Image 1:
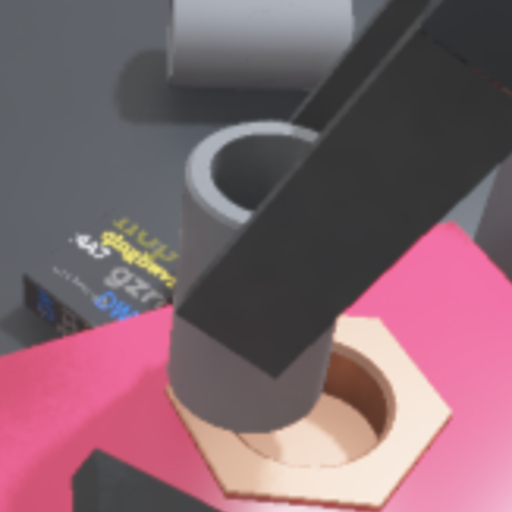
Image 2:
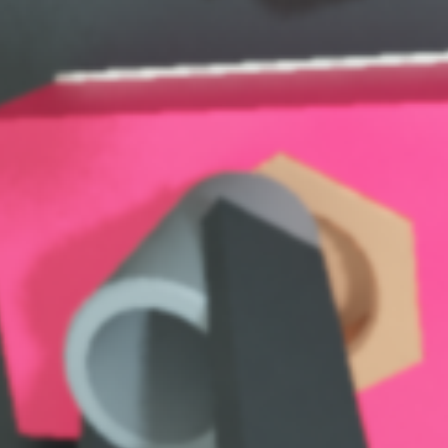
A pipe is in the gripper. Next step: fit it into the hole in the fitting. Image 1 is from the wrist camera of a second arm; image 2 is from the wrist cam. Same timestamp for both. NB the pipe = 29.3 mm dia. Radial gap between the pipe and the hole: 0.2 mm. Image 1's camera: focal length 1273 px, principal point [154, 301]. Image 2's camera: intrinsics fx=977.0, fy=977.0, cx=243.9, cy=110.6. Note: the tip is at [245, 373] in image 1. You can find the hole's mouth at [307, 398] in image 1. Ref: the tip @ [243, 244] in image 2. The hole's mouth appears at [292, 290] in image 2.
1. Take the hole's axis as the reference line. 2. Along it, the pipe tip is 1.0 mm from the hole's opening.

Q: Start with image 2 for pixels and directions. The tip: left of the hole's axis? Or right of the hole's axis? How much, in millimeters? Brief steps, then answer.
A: Tip at [243, 244], hole at [292, 290]
Gap along the axis ≈ 1.0 mm
Pushed straight in, it lands at [245, 242]
Its miss has a component of 47.9 px left
Scale that way ≈ 5.18 px/mm
Offset = 47.9 / 5.18 = 9.2 mm
=> Left, 9.2 mm
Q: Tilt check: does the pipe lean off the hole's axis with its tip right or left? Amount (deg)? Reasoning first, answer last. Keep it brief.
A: Tip at [243, 244]
30 mm back along its center line: [194, 318]
If it were straight, that would be at [185, 313]
The difference has a component of 9.5 px right
At about 6.0 px/mm, that's 9.5 / 6.0 = 1.6 mm
Its tail end leans asin(1.6 / 30) = 3° that way, so its tip points left
=> Left, 3°
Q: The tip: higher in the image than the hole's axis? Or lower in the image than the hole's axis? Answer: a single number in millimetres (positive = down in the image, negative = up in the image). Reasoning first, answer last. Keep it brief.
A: Tip at [243, 244], hole at [292, 290]
Gap along the axis ≈ 1.0 mm
Pushed straight in, it lands at [245, 242]
Its miss has a component of 42.5 px up in the image
Scale that way ≈ 4.98 px/mm
Offset = 42.5 / 4.98 = 8.5 mm
=> -8.5
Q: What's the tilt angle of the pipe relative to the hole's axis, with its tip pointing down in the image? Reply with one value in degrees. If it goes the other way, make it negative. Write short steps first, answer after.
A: Tip at [243, 244]
30 mm back along its center line: [194, 318]
If it were straight, that would be at [185, 313]
The difference has a component of 4.5 px down in the image
At about 5.82 px/mm, that's 4.5 / 5.82 = 0.8 mm
Its tail end leans asin(0.8 / 30) = 2° that way, so its tip points up in the image
=> -2
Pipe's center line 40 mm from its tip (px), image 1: [270, 210]
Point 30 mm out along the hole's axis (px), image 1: [322, 280]
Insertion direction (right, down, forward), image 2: [0.31, -0.24, 0.92]
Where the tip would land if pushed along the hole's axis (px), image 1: [244, 376]
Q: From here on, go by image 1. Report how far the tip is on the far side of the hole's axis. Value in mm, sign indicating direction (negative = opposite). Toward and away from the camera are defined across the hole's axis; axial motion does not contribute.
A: 3.9
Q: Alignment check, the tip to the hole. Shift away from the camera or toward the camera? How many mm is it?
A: Toward, 3.9 mm
